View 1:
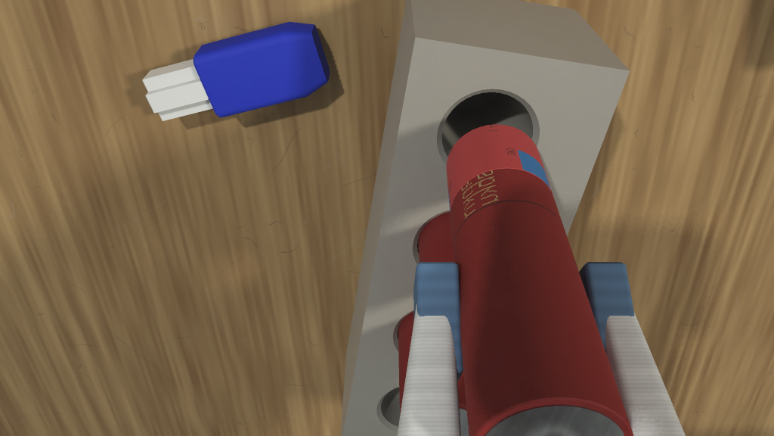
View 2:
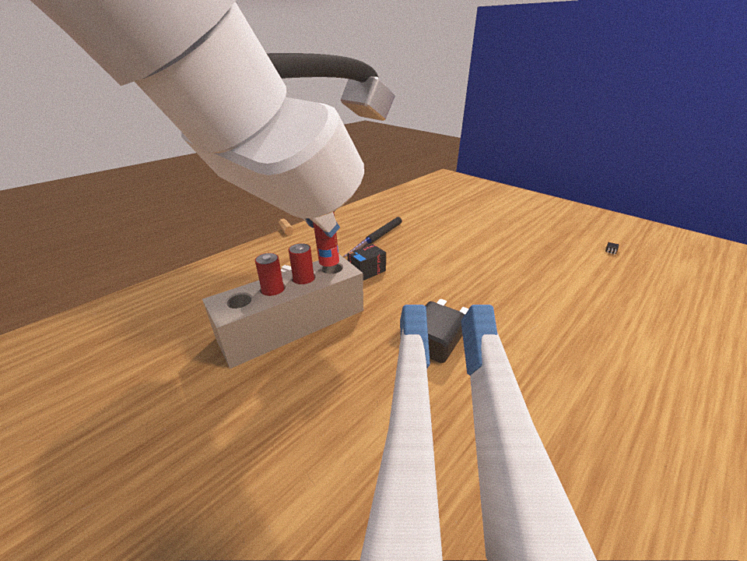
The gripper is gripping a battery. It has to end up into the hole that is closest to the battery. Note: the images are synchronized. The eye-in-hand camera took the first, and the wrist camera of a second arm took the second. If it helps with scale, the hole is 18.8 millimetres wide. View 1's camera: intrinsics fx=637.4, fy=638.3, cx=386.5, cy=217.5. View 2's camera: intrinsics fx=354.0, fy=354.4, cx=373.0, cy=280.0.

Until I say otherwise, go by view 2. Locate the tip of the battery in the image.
(329, 261)

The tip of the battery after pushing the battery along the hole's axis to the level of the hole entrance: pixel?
(329, 268)

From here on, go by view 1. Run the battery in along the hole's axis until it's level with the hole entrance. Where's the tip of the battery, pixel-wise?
(487, 148)

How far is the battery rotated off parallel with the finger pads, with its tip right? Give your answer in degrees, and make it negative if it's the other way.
2

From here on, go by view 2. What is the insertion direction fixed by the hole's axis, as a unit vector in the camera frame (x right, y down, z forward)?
[0.00, 0.83, 0.56]

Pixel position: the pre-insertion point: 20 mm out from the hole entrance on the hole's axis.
(330, 248)

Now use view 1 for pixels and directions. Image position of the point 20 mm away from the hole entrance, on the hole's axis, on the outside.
(502, 187)

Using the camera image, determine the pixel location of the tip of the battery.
(492, 165)

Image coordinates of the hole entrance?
(488, 137)

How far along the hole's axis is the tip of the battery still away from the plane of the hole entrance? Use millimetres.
7.5 mm

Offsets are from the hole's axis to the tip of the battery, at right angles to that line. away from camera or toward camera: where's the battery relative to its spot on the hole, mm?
away from camera, 2.3 mm

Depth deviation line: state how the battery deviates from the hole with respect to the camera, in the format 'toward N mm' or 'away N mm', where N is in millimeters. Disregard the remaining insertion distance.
away 2.3 mm

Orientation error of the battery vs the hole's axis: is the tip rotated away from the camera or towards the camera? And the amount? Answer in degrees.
Towards, 1 degree

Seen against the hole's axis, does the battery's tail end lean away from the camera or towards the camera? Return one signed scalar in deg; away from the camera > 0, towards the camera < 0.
1

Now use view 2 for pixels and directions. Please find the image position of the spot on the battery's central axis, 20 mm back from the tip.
(326, 241)

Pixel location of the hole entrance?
(331, 267)
